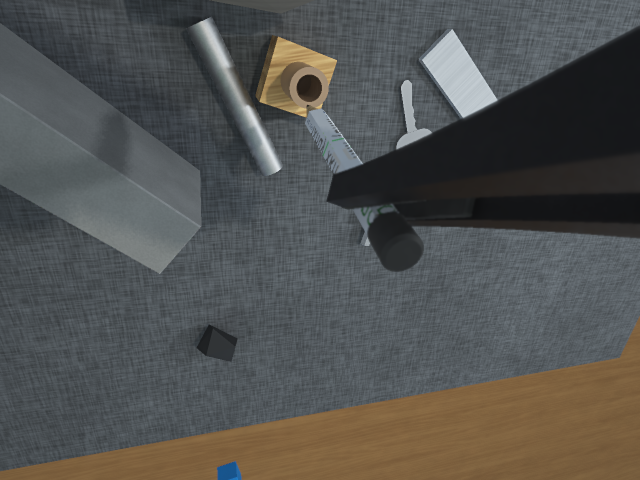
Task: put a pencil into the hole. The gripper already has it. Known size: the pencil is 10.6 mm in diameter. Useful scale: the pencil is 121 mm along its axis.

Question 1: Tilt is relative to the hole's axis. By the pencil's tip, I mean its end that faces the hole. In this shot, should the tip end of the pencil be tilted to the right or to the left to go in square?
It should be tilted to the left.

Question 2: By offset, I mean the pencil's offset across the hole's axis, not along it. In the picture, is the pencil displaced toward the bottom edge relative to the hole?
Yes

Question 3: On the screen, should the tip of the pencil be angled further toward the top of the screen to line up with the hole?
No

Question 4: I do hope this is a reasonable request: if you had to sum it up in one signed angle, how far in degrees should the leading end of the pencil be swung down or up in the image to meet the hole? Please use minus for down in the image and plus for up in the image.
-5°

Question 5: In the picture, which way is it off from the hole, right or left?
left

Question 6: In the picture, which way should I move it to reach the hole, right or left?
right

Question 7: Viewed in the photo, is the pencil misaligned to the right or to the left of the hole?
Left
